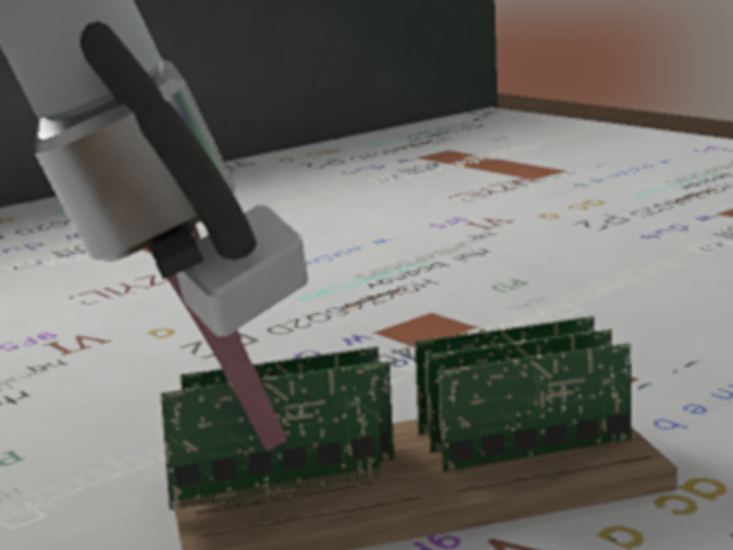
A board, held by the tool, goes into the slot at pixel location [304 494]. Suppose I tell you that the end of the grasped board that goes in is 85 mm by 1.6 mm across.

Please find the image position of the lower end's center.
(277, 492)
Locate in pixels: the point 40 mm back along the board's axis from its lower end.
(272, 400)
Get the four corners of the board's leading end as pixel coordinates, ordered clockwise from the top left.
(174, 507), (375, 475), (376, 477), (174, 509)
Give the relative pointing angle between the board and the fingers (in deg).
21 degrees
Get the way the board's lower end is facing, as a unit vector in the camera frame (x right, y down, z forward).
[0.02, 0.97, 0.25]
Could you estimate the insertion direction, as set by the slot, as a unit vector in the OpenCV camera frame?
[0.04, 0.98, 0.20]
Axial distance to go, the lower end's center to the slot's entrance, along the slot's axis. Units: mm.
2.6 mm
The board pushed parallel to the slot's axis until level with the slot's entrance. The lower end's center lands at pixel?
(277, 498)
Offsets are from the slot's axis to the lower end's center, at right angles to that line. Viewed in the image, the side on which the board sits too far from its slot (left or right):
Left
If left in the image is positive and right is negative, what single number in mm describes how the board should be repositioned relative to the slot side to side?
-10.6 mm
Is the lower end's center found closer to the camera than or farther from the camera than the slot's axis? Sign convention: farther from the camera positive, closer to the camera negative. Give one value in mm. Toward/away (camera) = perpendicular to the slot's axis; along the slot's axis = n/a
-0.8
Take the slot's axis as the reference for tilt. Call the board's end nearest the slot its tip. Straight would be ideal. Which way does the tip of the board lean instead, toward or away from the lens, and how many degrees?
Away from the lens, 3°
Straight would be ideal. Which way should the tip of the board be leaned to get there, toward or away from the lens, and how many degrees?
Toward the lens, 3°
